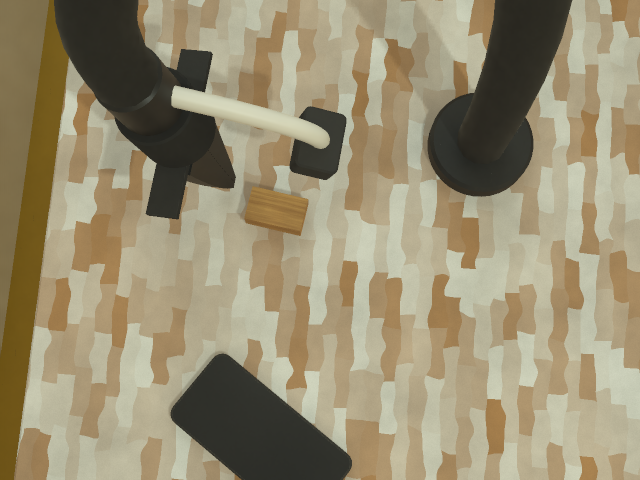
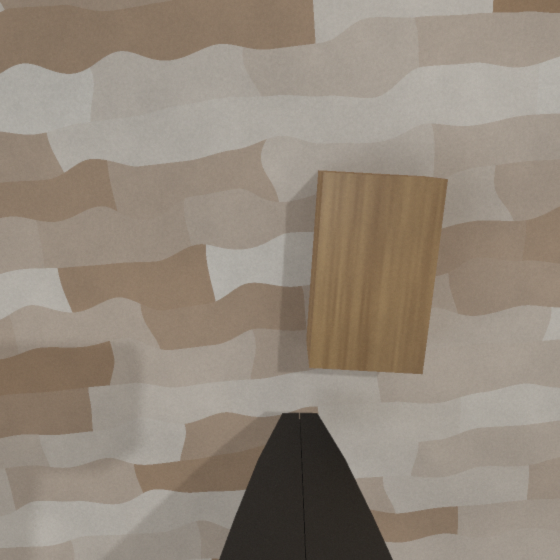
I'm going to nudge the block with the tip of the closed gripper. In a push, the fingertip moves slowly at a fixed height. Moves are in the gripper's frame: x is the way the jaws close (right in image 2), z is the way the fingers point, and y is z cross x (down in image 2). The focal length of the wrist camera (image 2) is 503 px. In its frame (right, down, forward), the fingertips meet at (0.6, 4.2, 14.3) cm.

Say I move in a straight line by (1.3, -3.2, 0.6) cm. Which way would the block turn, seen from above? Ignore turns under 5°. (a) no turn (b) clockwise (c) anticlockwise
a

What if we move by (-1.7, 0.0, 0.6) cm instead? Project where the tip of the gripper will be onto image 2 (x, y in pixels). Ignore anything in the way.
(241, 414)
